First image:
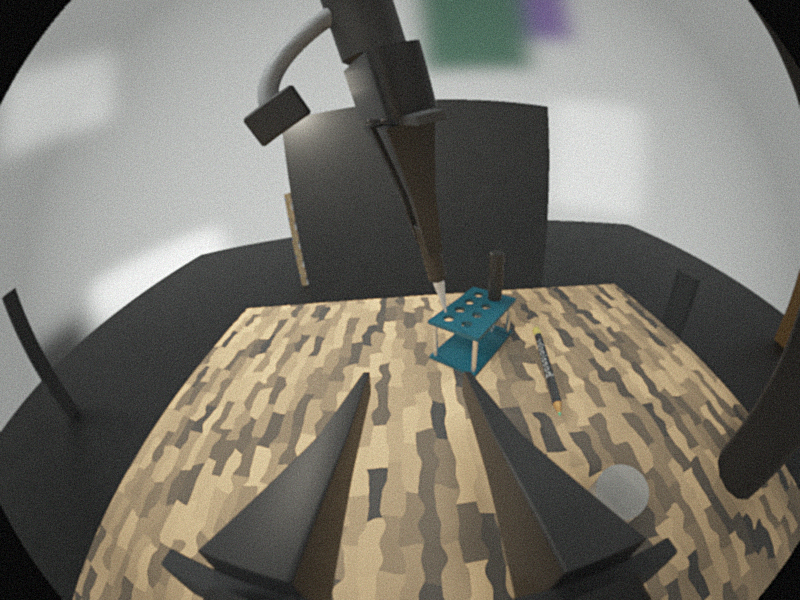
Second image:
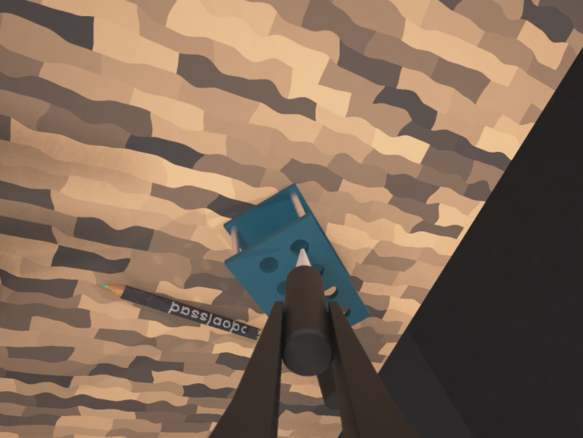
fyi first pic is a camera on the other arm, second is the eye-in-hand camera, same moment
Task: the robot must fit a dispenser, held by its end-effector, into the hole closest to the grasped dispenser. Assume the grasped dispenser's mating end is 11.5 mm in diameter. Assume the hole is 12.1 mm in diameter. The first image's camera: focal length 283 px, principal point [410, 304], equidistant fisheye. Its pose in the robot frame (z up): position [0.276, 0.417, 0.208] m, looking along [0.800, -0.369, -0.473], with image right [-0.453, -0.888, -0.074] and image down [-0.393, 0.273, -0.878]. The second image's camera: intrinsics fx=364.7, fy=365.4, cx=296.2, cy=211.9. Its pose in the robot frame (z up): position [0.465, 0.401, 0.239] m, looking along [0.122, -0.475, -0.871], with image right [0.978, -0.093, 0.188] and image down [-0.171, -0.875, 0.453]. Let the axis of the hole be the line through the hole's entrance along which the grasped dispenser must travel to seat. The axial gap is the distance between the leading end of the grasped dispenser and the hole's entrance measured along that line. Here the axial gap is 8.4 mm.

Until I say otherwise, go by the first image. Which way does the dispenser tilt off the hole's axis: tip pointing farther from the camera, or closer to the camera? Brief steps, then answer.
If it were straight, the dispenser would be seen about 60° from end-on
It's seen about 44° from end-on
Its tail end leans 60 - 44 = 16° closer to the camera, so its tip points farther from the camera
Answer: farther
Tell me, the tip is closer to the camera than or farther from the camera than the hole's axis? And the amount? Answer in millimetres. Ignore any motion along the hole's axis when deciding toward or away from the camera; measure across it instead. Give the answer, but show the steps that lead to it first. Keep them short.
The first image: tip at [445, 311], hole at [449, 318]
The second image: tip at [302, 250], hole at [299, 247]
Let g be the gap along the axis, d the offset away from the first image's camera, and s the offset to the right in the first image
s ≈ -3.3 mm
In the first image it looks 6.3 mm out along the axis: 0.86 g + 0.52 d = 6.3
In the second image it looks 1.1 mm across the axis (right is positive): 0.71 d - 0.7 s = 1.1
Solving: g = 8.4 mm, d = -1.7 mm
Answer: closer, 1.7 mm
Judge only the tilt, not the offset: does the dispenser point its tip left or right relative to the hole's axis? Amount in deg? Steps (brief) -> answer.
Tip at [445, 311]
50 mm back along its center line: [437, 275]
If it were straight, that would be at [444, 266]
The difference has a component of 7.8 px left
At about 1.06 px/mm, that's 7.8 / 1.06 = 7.4 mm
Its tail end leans asin(7.4 / 50) = 9° that way, so its tip points right
Answer: right, 9 degrees
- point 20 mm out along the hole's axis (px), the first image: [448, 301]
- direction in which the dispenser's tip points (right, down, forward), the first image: [0.25, 0.70, 0.68]
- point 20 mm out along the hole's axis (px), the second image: [306, 266]
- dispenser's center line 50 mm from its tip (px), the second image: [304, 284]
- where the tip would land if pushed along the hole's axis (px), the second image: [299, 242]
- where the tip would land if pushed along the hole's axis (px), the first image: [445, 318]
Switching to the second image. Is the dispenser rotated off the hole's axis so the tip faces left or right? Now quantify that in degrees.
right, 6 degrees
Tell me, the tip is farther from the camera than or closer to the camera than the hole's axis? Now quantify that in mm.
closer, 3.5 mm
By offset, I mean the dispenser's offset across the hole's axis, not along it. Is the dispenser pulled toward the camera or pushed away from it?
pulled
